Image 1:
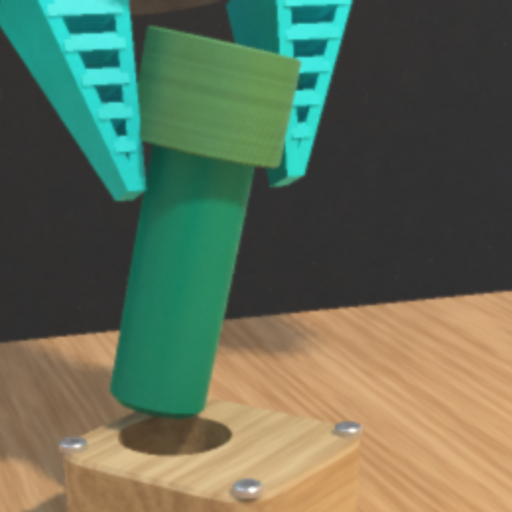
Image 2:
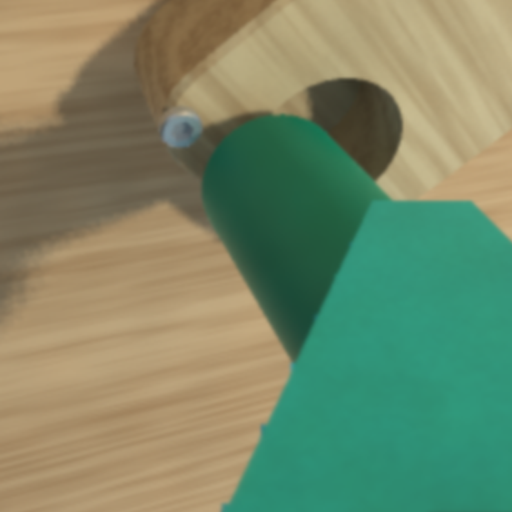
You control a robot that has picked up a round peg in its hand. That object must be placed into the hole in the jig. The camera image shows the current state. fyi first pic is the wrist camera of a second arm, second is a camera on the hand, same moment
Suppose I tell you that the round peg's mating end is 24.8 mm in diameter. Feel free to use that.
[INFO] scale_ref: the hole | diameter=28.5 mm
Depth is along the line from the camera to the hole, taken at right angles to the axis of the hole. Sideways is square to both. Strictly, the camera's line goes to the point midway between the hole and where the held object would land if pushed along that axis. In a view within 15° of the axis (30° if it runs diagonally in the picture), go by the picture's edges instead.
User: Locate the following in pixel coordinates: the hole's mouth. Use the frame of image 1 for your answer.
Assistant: (174, 435)
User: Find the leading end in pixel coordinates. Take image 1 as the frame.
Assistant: (156, 405)
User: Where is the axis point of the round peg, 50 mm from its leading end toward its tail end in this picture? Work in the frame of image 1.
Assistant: (194, 205)
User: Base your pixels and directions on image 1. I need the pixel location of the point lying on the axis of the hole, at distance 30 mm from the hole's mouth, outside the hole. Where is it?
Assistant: (170, 315)
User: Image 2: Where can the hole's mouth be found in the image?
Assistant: (329, 147)
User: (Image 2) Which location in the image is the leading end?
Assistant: (269, 178)
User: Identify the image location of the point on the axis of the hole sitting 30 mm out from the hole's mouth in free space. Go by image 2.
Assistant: (398, 261)
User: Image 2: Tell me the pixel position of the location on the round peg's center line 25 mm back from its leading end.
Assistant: (322, 248)
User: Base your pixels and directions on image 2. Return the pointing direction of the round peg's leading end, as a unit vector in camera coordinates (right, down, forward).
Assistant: [-0.37, -0.49, 0.79]
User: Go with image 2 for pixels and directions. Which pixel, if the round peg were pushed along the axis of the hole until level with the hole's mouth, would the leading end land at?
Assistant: (262, 165)
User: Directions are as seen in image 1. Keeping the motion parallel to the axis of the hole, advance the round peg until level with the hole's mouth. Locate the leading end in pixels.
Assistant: (156, 420)
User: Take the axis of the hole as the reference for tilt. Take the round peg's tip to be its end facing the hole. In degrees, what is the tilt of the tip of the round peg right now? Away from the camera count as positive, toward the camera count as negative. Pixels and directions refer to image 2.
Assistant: +12°
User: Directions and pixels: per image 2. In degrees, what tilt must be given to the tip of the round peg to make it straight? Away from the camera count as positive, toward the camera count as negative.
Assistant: -12°
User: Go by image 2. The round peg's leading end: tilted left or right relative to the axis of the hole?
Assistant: Left
